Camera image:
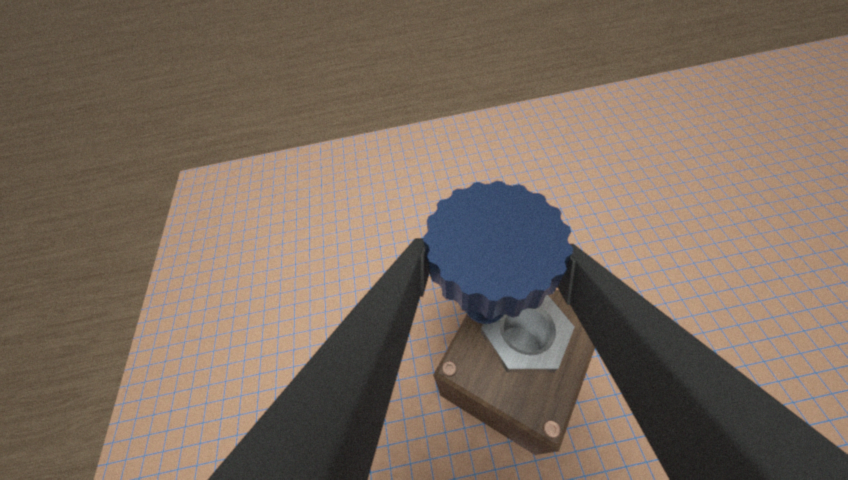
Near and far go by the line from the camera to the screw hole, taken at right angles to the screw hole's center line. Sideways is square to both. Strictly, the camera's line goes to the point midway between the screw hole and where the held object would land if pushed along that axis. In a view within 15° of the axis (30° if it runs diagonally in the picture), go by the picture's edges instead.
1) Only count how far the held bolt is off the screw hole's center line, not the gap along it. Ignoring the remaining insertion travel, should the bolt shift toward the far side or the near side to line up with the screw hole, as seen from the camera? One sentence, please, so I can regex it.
It should shift toward the near side.
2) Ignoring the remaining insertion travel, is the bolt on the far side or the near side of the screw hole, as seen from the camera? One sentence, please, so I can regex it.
It is on the far side.
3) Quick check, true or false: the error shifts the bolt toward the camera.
False
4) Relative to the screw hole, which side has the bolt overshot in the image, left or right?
Left
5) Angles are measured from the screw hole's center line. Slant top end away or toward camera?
toward
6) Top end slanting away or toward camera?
away
